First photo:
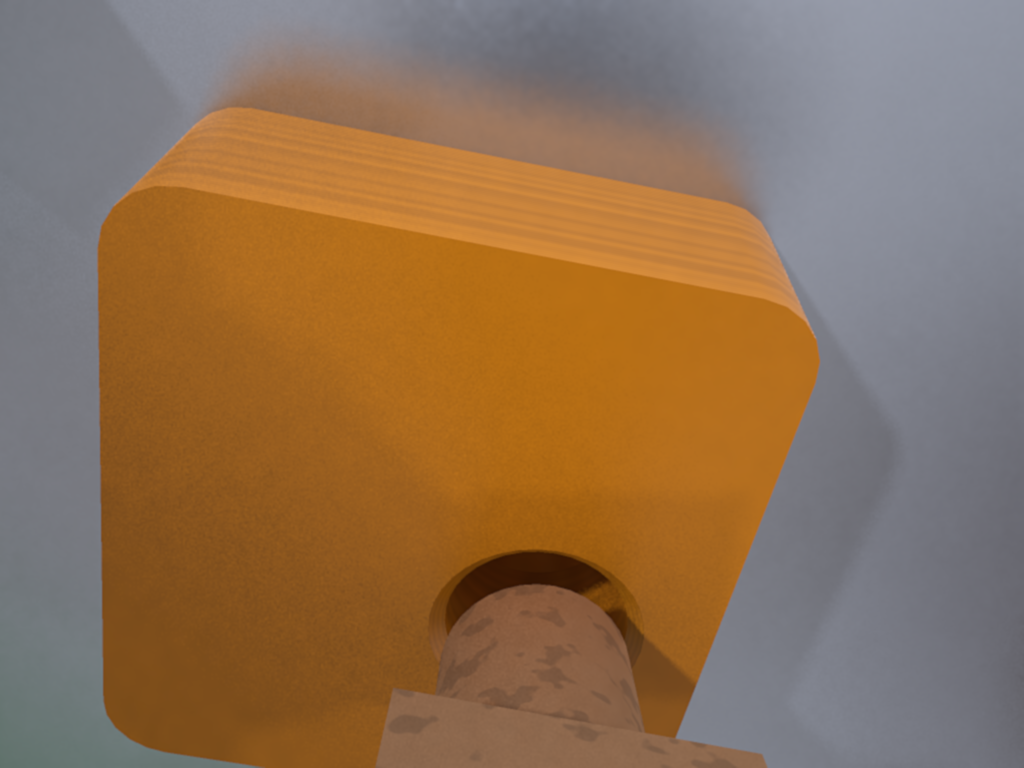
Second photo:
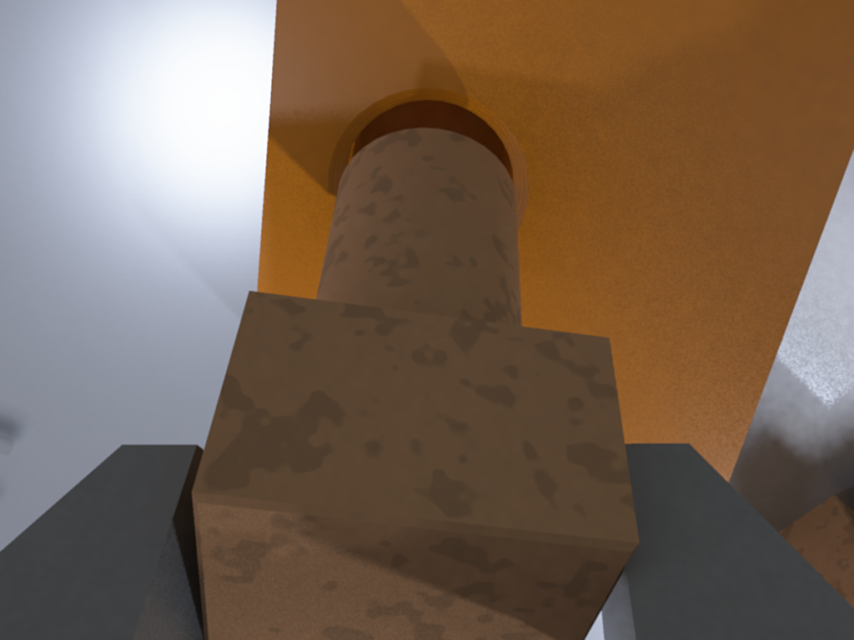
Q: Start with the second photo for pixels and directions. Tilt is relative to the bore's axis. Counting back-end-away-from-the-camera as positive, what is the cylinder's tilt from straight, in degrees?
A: 17 degrees

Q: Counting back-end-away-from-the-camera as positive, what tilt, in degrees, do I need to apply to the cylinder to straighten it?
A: -17 degrees

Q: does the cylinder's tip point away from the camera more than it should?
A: no
